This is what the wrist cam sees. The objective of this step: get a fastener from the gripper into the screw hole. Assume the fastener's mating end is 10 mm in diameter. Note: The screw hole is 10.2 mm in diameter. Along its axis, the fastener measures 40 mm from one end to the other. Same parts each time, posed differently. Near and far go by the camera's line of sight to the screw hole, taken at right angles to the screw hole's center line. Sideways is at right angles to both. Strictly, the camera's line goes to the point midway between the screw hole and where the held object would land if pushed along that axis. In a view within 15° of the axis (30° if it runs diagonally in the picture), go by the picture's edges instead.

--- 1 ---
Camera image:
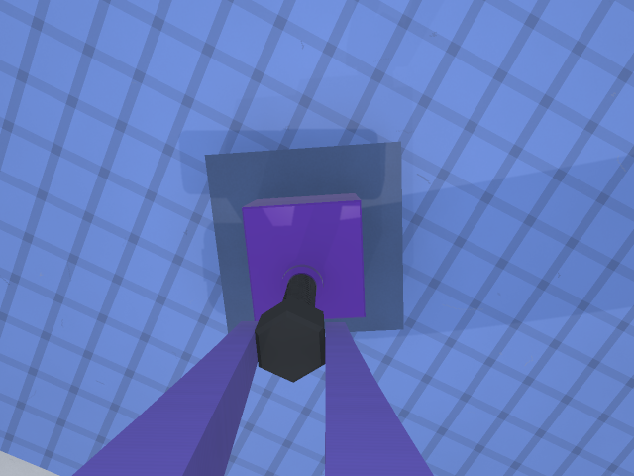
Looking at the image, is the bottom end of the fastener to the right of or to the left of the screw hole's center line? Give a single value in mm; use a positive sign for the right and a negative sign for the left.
0.0
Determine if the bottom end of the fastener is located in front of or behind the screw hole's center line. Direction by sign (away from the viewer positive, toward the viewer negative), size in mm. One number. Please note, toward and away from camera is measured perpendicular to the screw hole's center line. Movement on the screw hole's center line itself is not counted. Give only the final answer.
0.0
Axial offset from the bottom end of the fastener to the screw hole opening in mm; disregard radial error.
0.2 mm

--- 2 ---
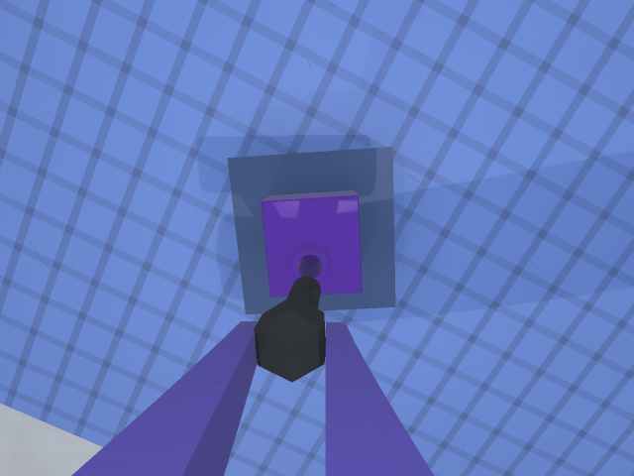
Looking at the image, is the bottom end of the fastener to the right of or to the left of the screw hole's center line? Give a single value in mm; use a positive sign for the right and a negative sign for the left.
0.0
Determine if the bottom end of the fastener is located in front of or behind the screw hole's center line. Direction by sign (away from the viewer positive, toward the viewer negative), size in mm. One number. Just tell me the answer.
0.0
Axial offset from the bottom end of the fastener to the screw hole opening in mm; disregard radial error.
26.1 mm

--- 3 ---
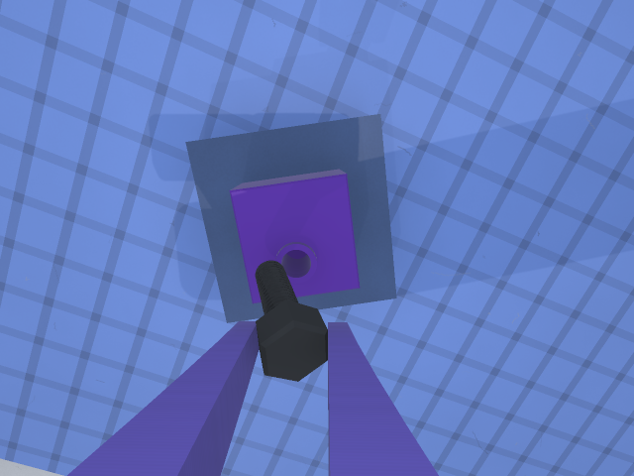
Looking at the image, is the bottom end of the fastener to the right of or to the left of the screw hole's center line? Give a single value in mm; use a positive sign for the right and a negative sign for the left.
-8.2
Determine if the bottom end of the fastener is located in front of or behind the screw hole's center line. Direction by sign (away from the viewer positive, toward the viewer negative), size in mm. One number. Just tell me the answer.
2.7
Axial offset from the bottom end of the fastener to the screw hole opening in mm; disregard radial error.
5.5 mm

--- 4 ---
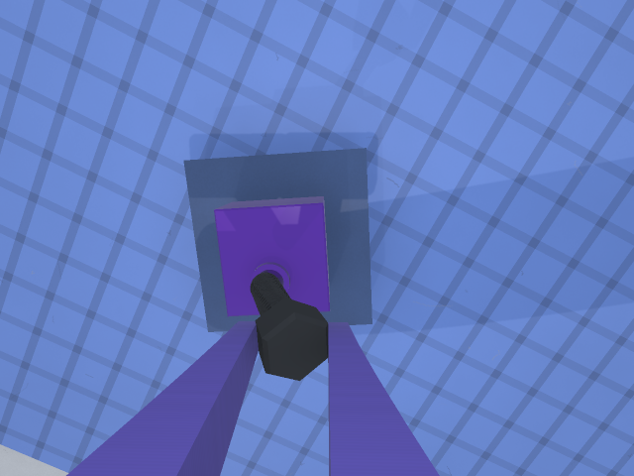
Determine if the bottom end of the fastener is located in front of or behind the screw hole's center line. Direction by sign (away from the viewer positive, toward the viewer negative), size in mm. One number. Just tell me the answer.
-2.8
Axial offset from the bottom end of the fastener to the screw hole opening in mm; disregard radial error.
11.3 mm

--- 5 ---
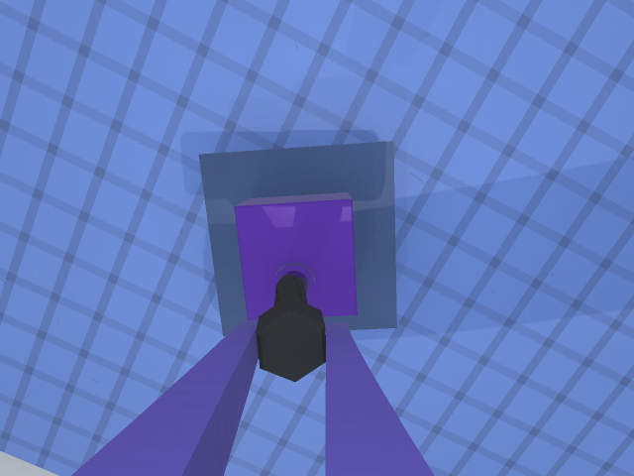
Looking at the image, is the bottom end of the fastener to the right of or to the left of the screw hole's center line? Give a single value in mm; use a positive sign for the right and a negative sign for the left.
-0.9
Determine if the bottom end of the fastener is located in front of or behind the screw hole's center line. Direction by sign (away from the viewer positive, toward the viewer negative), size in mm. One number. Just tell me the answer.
1.1
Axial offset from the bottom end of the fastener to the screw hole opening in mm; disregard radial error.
1.3 mm

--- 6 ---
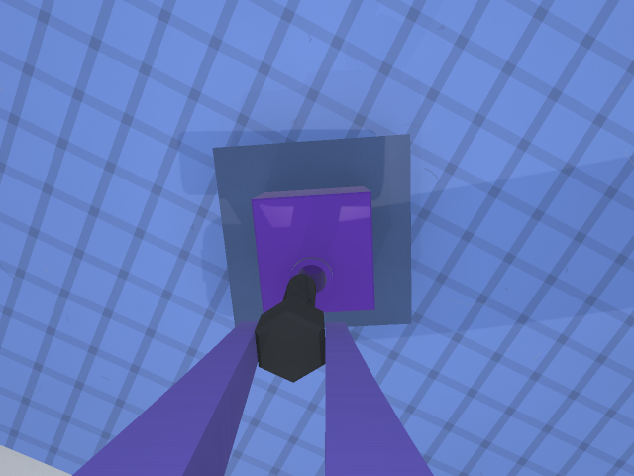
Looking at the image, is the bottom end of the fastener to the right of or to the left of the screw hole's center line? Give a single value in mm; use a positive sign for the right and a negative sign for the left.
-2.8
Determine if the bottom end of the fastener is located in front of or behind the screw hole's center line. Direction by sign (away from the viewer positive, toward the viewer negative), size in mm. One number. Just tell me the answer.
3.2
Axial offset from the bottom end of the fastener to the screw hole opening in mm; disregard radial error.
0.1 mm

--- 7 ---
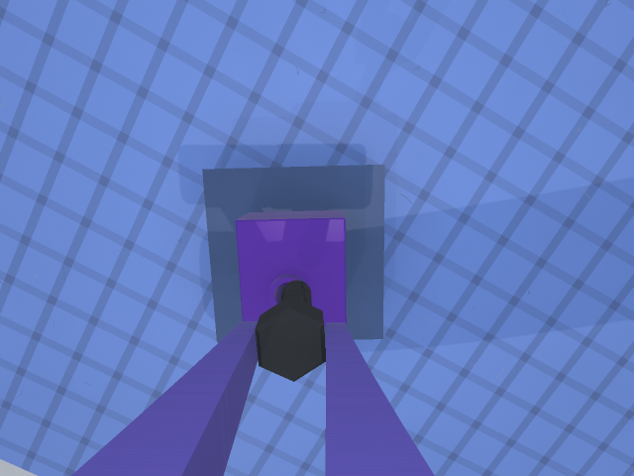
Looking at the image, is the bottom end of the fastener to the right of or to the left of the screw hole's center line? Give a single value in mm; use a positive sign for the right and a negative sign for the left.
2.7
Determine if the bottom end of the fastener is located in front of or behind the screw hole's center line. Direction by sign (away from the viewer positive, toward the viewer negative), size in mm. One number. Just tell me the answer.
-4.4
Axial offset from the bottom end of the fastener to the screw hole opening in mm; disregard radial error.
8.3 mm

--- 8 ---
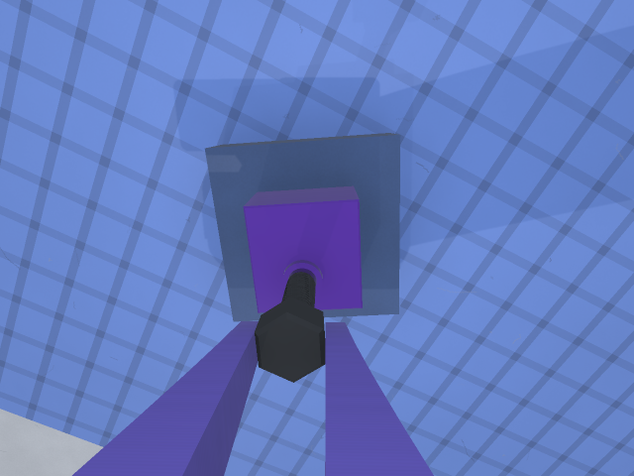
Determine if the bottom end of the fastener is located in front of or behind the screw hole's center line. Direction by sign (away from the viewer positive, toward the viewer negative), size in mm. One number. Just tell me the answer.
-1.6
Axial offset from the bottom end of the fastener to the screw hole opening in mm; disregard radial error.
6.2 mm
